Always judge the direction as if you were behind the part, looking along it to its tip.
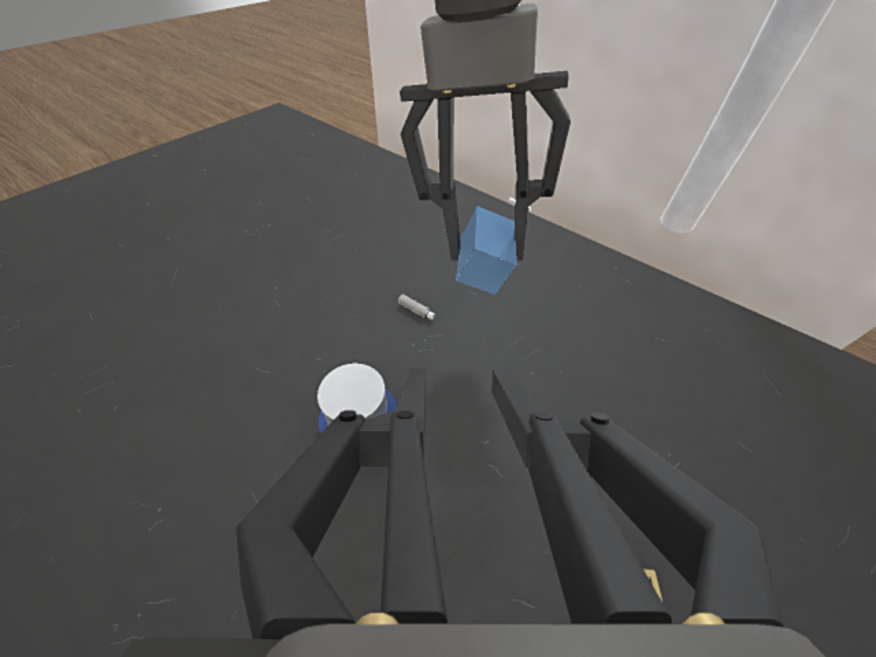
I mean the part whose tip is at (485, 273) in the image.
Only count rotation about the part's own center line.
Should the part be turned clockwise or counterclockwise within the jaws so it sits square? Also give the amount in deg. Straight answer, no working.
28 deg clockwise
